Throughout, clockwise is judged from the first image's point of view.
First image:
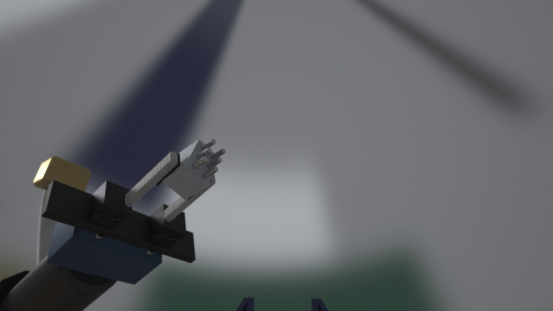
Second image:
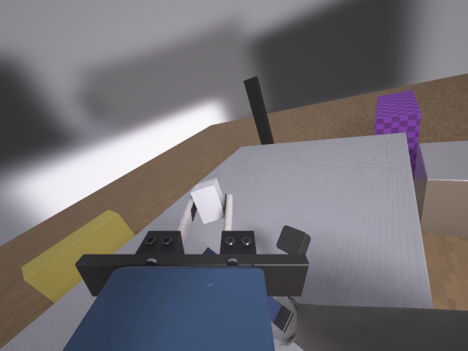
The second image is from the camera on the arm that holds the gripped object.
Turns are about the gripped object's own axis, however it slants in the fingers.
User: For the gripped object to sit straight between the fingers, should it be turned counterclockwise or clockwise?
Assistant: counterclockwise

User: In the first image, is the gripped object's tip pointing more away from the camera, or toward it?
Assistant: toward

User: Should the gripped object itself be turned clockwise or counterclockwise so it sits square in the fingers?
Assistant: counterclockwise
